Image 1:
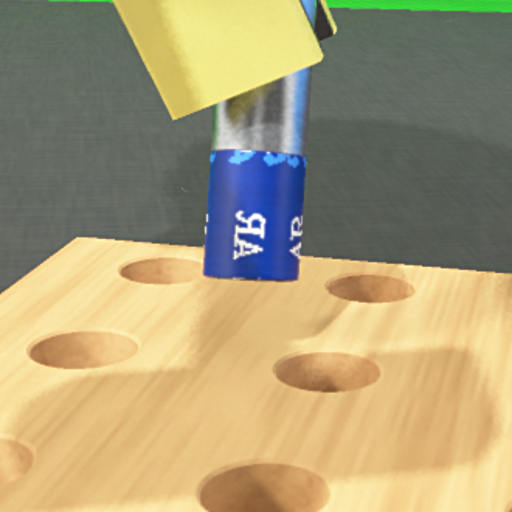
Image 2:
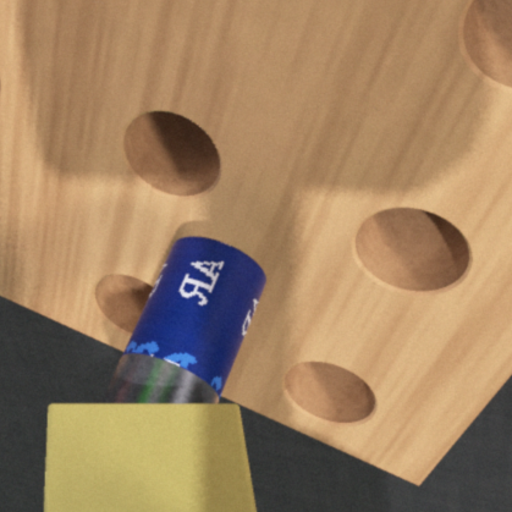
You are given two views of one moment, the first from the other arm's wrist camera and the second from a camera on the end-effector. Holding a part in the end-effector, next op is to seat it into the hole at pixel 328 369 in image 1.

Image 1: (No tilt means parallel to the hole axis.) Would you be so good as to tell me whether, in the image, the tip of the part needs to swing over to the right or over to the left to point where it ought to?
It needs to swing 2° over to the right.

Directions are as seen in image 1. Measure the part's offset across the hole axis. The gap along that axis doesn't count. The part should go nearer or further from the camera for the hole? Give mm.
Nearer, 8.1 mm.

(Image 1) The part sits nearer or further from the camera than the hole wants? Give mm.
Further, 8.1 mm.

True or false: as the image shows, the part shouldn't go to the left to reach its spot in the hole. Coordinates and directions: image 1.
True

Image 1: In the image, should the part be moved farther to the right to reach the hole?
Yes

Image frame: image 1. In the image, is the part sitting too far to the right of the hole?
No

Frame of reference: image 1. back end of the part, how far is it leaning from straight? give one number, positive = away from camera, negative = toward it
+18°

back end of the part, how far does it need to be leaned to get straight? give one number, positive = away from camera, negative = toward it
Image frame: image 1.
-18°

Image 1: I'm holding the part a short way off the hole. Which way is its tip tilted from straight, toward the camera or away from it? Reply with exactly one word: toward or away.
toward
